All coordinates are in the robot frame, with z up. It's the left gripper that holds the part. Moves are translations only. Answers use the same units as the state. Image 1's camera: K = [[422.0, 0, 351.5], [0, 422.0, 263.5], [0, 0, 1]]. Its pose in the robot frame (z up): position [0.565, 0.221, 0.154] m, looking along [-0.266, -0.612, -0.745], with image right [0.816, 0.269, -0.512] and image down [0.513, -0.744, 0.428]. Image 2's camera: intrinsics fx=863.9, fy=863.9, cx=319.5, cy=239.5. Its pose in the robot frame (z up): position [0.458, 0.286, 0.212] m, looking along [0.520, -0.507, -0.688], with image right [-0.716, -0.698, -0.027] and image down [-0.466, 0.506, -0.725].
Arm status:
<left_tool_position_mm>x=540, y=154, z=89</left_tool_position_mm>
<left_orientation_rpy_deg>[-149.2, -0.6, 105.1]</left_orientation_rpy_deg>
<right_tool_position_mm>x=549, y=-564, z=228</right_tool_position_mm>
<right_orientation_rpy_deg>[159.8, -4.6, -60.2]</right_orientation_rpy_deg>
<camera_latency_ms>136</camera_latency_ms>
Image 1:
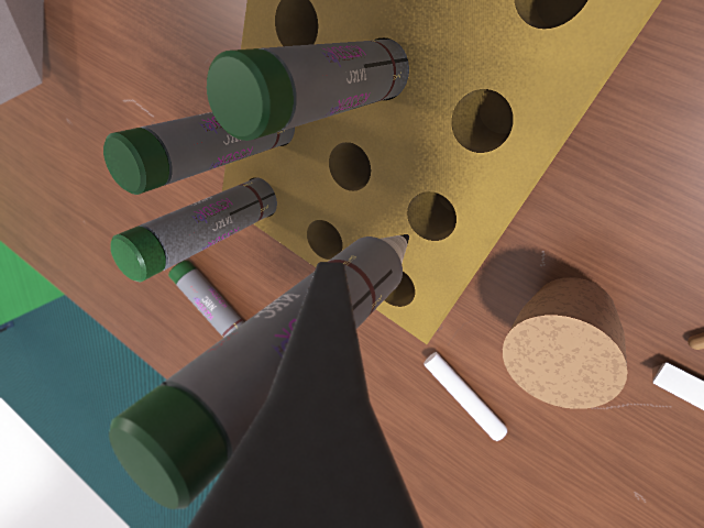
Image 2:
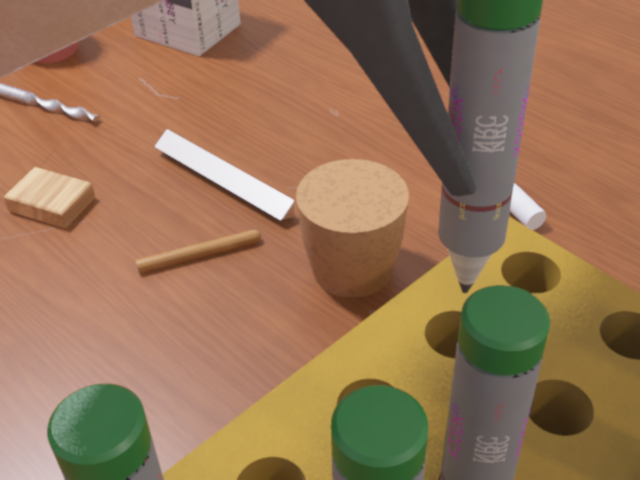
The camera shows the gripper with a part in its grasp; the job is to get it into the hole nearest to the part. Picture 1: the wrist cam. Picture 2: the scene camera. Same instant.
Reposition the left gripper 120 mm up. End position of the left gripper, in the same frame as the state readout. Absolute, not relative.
x=540, y=154, z=209
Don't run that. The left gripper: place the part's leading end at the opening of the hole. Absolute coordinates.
x=541, y=154, z=72
